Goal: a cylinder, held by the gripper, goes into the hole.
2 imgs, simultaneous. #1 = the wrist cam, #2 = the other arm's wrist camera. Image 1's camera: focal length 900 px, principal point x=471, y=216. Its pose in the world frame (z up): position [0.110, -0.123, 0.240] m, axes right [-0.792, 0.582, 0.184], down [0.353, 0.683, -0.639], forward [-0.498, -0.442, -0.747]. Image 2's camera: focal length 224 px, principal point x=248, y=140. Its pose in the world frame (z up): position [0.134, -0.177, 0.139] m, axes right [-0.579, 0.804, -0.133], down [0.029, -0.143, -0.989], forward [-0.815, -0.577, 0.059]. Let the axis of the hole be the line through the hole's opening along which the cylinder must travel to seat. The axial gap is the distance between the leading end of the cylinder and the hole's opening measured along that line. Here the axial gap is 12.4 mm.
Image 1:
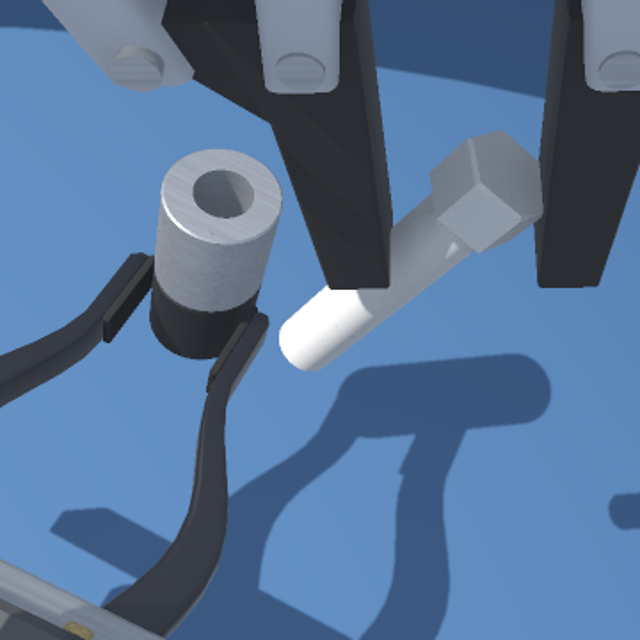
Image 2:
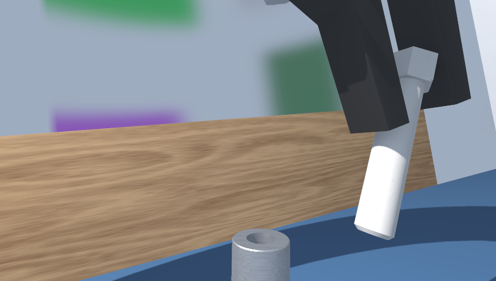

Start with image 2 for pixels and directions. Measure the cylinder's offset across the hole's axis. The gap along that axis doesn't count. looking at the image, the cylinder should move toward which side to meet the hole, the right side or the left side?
the left side
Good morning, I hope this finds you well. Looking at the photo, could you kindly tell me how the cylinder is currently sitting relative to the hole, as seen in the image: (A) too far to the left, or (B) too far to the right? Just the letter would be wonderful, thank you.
B
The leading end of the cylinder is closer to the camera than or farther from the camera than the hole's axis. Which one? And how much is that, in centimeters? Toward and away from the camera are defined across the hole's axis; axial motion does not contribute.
Closer, 2.08 cm
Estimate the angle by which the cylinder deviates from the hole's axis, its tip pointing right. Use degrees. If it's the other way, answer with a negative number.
-15
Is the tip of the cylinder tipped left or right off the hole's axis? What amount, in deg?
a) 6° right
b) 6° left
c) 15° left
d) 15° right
c
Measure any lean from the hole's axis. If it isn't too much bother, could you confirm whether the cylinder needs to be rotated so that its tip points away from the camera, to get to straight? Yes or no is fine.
Yes
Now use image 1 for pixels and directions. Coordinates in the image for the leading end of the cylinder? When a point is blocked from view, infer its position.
x=303, y=346
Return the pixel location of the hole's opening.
x=223, y=193
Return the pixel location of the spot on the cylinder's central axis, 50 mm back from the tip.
x=497, y=184
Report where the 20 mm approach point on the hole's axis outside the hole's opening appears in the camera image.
x=236, y=125
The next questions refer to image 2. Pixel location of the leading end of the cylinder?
x=372, y=234
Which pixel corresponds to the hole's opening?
x=260, y=238
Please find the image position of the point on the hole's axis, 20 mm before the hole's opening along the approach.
x=261, y=186
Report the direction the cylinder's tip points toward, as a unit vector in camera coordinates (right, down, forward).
[-0.31, 0.94, -0.17]
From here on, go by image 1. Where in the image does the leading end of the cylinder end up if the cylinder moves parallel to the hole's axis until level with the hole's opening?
x=290, y=379
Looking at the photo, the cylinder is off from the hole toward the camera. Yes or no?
Yes
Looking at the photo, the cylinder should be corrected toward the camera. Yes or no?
No
